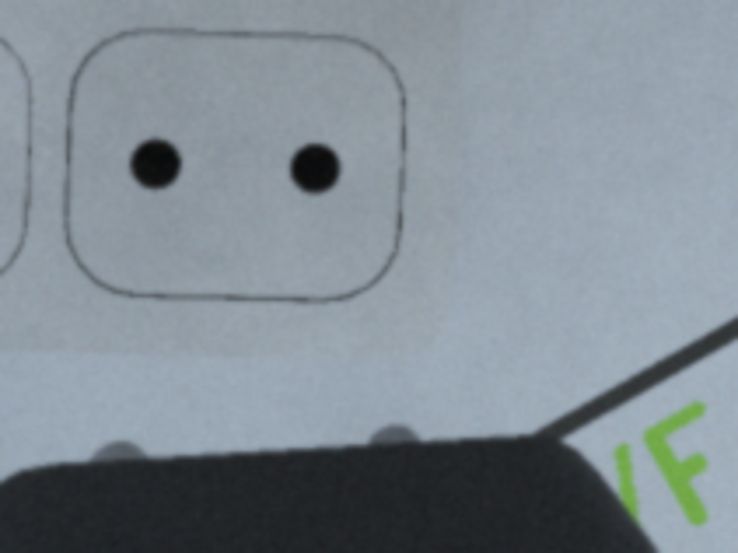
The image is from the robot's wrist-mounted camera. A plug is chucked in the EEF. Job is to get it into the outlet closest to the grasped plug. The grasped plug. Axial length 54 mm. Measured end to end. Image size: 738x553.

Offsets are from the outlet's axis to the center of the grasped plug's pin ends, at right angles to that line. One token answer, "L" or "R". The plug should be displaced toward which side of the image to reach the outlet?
L

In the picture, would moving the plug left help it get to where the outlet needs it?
Yes

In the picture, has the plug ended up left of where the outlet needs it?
No

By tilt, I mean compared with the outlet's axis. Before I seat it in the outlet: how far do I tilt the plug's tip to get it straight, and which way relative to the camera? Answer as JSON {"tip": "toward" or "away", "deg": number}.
{"tip": "toward", "deg": 4}

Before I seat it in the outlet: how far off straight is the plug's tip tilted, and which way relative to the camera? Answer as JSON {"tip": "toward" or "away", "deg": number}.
{"tip": "away", "deg": 4}

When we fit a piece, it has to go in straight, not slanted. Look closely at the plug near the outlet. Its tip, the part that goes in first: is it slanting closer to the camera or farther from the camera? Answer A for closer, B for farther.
B

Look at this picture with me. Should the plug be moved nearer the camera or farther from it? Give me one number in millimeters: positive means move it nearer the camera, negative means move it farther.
-6 mm

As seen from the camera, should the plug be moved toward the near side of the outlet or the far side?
far

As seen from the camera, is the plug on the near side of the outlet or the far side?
near

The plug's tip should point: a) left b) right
b
